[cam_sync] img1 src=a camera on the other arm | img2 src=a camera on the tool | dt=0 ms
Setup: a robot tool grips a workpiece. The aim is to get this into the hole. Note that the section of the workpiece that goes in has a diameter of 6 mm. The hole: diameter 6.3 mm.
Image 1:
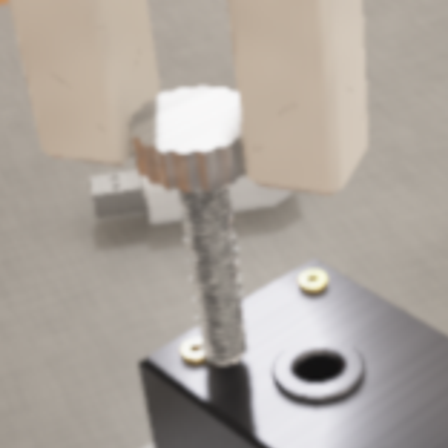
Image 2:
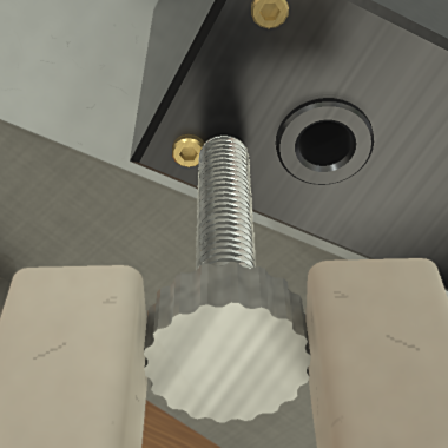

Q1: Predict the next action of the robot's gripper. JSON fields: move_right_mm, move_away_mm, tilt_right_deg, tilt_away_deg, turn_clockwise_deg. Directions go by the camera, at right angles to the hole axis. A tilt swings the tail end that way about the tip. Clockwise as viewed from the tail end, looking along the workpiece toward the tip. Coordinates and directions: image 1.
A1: {"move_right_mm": 11.3, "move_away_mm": -4.5, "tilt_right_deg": 0, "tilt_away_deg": 0, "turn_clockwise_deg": 0}

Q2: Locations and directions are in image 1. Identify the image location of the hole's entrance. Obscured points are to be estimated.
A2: (318, 365)

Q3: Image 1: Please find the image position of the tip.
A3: (225, 350)

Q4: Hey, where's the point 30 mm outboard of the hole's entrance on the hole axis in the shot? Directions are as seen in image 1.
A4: (301, 158)

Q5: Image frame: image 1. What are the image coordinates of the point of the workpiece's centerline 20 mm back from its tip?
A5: (207, 218)

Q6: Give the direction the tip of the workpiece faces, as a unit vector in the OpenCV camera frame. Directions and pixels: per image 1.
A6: [0.03, 0.78, 0.62]

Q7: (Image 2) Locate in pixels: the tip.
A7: (223, 155)

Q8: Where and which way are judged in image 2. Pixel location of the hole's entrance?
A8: (325, 146)

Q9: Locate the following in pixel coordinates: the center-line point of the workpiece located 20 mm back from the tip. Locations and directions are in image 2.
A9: (225, 264)

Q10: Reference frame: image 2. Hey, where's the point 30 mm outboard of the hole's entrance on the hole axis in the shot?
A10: (364, 325)

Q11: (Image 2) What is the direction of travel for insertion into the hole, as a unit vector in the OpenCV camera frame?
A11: [-0.01, -0.55, 0.84]

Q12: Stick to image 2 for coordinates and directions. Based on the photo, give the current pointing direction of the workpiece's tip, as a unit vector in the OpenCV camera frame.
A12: [-0.01, -0.55, 0.84]

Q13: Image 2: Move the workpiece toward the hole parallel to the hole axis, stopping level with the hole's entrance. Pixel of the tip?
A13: (223, 153)

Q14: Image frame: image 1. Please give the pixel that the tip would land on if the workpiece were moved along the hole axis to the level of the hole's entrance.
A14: (226, 353)

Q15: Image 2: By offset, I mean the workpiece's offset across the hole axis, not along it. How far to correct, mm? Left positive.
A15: -12.1 mm

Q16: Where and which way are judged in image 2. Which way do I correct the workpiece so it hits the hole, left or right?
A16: right
